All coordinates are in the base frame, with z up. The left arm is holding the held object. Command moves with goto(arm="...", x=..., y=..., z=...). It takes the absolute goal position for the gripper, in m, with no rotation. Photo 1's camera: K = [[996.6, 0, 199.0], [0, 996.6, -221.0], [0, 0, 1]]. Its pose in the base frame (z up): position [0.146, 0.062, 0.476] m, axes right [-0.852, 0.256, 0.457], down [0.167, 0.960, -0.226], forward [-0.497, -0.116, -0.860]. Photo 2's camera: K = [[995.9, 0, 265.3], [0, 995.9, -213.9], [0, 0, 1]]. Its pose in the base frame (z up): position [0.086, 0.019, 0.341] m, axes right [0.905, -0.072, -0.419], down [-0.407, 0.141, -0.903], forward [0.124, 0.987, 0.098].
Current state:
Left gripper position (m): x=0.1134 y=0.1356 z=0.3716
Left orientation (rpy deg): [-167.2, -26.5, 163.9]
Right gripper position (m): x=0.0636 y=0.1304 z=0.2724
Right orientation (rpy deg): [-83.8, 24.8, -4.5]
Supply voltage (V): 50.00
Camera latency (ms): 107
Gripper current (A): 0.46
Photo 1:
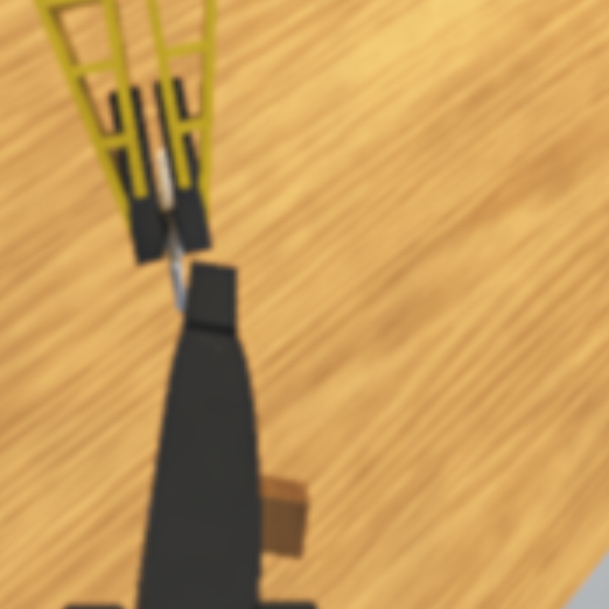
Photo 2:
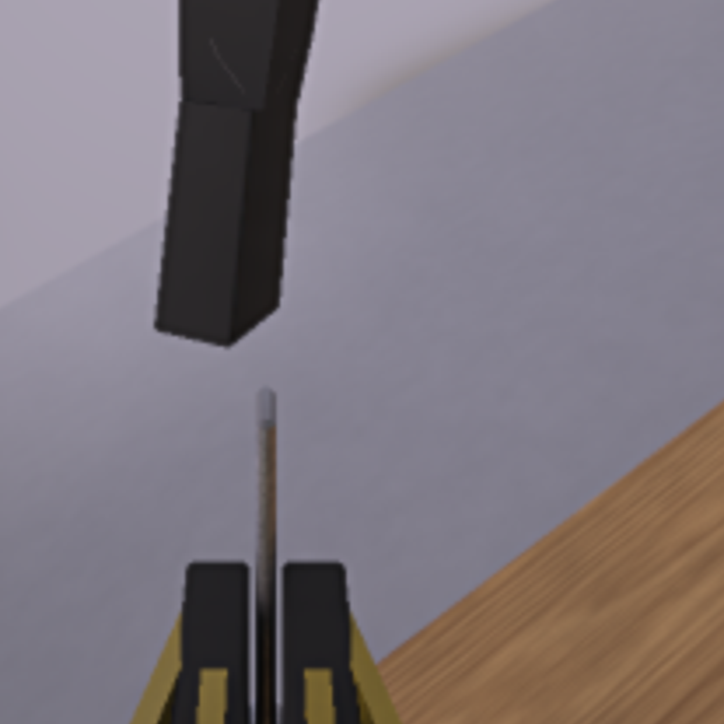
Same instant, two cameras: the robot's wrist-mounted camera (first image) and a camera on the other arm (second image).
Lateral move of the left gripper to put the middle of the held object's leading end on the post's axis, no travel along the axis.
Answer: goto(arm="left", x=0.1178, y=0.1342, z=0.3696)
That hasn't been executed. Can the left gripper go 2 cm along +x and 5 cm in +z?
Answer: goto(arm="left", x=0.1334, y=0.1356, z=0.4216)
